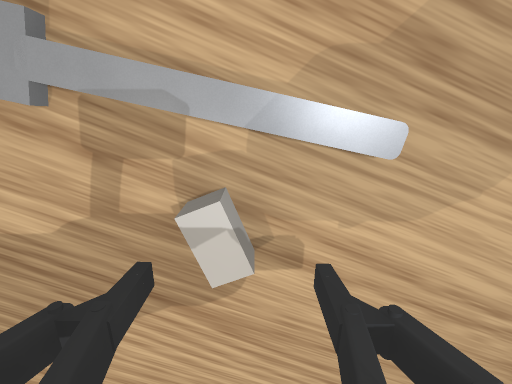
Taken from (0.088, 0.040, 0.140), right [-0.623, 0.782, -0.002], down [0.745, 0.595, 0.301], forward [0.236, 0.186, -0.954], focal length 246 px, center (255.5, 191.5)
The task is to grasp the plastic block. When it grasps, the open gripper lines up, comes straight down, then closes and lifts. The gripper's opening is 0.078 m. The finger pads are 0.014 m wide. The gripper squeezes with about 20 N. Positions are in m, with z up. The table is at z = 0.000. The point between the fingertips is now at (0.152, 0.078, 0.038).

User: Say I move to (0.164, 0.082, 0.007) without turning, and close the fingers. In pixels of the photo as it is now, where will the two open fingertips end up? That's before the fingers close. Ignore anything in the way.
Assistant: (168, 258) and (294, 260)

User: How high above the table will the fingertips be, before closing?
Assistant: 0.007 m

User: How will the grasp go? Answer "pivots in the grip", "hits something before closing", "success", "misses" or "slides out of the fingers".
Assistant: success
